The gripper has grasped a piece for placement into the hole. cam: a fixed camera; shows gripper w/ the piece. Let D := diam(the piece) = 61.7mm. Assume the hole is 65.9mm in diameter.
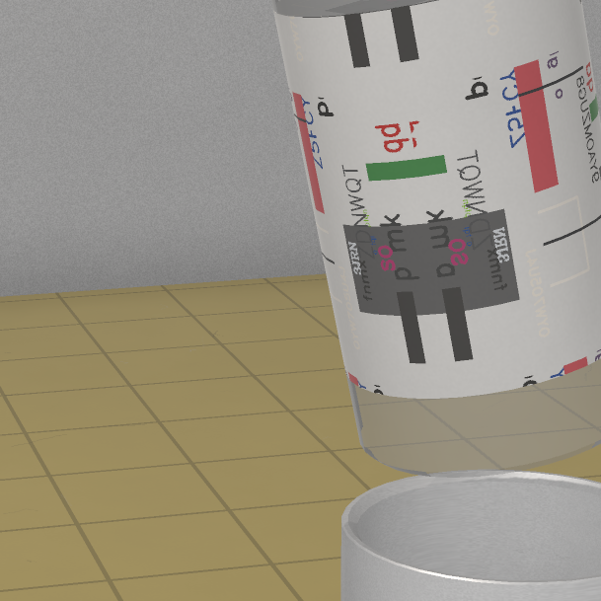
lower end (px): (500, 423)
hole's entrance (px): (507, 521)
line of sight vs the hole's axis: 70°
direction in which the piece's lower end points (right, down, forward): [0.22, 0.93, 0.30]
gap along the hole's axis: 0.0209 m
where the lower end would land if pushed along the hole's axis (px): (497, 513)
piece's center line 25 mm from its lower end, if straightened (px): (503, 312)
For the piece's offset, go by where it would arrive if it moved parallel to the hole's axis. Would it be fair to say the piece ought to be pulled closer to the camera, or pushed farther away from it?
pulled
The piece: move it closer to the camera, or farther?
Closer
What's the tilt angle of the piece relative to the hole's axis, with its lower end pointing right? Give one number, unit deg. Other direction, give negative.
11
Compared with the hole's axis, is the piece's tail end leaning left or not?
yes
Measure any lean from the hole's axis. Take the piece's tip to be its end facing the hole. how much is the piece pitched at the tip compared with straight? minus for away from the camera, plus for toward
-4°
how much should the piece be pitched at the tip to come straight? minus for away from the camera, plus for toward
+4°
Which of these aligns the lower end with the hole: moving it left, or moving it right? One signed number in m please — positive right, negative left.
0.0022
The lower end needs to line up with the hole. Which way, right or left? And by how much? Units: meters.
0.0022 m right
